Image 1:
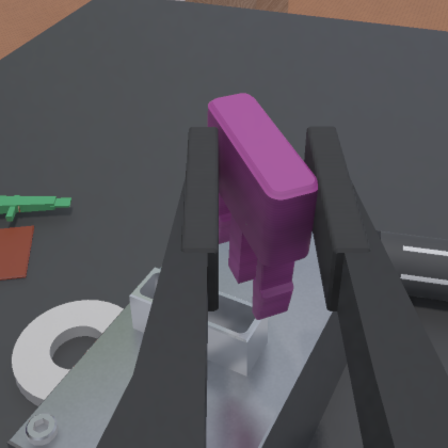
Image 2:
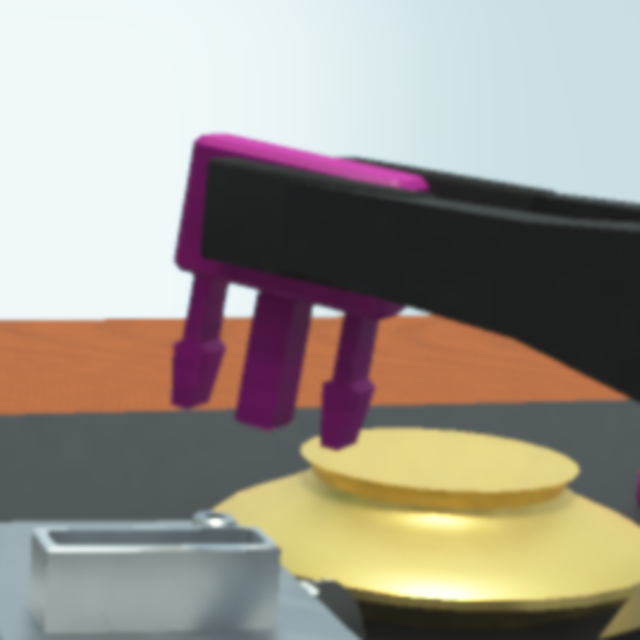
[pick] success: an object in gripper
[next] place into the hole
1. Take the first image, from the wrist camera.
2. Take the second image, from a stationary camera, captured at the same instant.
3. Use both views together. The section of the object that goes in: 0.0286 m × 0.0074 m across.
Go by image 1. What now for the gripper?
Tilt the object's rear end 3.3 degrees left and 5.9 degrees away from the camera, pivoting on its leading end. Roll it 39.8 degrees counterclockwise, as seen from its rear end. Shift the object 12.1 mm left and 7.5 mm away from the camera. Then push it straight in.
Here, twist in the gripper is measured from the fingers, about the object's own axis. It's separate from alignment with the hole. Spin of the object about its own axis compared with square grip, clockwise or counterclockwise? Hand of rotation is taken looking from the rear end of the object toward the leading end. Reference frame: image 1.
Counterclockwise
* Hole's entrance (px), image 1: (197, 301)
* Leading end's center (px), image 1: (248, 271)
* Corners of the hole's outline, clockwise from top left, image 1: (156, 270), (260, 310), (244, 335), (136, 292)
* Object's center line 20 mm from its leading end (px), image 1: (254, 206)
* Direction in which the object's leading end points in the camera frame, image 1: [-0.03, 0.81, 0.59]
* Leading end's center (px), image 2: (263, 423)
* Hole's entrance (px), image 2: (156, 536)
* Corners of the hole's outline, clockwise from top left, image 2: (43, 529), (252, 527), (269, 544), (56, 546)
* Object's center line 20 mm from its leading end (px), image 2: (288, 283)
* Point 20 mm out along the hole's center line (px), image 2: (163, 395)
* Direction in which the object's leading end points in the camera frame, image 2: [-0.16, 0.96, 0.21]
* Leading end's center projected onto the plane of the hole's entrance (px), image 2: (256, 537)
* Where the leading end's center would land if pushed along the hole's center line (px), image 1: (248, 323)
